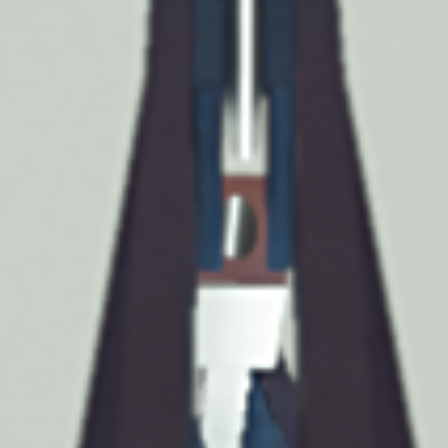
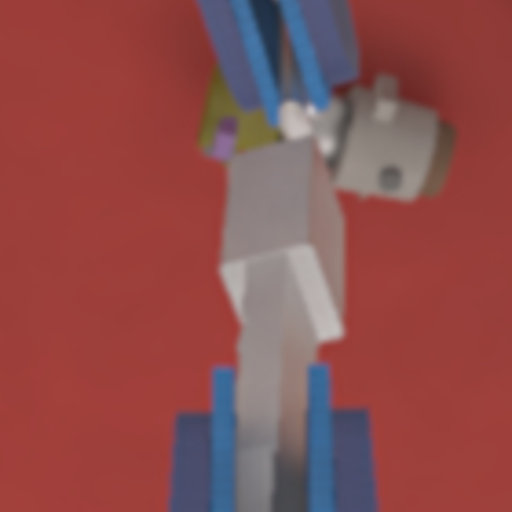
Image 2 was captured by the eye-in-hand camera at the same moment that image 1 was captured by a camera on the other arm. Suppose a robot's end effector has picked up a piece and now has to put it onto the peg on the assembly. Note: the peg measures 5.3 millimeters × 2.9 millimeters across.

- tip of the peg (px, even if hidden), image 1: x=243, y=134
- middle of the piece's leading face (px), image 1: x=237, y=228
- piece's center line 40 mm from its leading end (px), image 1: x=218, y=411
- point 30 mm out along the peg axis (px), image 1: x=242, y=304
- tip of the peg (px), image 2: x=294, y=128
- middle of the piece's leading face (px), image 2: x=287, y=189
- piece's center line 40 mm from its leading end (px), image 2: x=272, y=499
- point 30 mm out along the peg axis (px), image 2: x=300, y=322
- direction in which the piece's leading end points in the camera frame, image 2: [0.10, -0.79, 0.61]
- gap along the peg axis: 12 mm
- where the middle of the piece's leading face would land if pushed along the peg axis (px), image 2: x=286, y=116
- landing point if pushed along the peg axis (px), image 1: x=237, y=152
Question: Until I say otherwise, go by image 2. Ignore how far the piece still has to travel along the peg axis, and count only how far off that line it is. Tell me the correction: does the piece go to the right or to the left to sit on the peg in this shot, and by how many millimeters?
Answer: To the right, 1 millimeter
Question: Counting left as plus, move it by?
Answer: -1 mm
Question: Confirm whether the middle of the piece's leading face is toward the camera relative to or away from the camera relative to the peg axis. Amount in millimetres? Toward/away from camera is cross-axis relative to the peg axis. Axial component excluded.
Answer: toward, 1 mm
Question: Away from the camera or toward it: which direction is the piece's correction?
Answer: Away from the camera.
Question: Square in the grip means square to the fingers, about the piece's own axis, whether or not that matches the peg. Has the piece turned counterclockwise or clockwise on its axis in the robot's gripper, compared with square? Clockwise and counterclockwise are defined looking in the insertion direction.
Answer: counterclockwise
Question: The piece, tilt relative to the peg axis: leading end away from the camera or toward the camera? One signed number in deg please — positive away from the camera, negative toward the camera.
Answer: -1
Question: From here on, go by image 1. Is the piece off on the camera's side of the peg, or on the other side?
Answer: the camera's side
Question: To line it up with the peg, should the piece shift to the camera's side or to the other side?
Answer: the other side
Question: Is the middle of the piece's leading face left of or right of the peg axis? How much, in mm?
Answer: 0 mm
